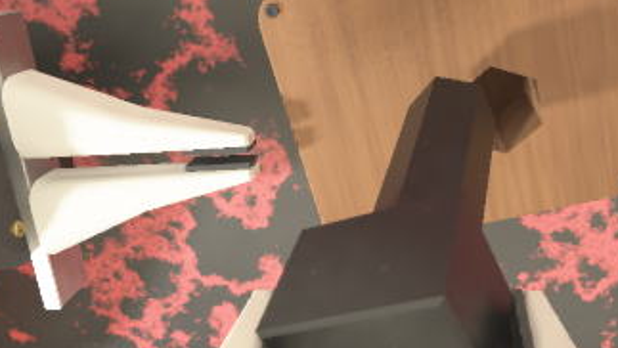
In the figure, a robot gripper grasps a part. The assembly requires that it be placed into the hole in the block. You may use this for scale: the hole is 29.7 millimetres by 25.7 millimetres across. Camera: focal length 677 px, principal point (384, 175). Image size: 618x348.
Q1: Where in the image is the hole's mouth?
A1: (498, 111)
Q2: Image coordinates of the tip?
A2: (452, 113)
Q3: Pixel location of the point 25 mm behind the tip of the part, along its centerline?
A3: (441, 161)
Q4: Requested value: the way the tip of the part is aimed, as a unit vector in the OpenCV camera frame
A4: [0.20, -0.57, 0.80]
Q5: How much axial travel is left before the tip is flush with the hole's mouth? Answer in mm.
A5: 14.8 mm
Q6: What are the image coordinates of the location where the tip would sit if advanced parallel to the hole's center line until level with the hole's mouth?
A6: (448, 98)
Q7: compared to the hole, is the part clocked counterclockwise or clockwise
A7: counterclockwise
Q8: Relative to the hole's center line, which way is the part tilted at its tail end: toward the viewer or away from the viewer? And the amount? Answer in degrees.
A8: 7° away
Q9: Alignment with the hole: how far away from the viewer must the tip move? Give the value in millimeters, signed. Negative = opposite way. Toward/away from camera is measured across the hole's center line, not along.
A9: 9.3
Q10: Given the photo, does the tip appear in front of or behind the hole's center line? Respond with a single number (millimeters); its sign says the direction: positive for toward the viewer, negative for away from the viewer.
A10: 9.3
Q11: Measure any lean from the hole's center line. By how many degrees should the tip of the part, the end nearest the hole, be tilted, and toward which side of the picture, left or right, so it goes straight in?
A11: 13° to the left
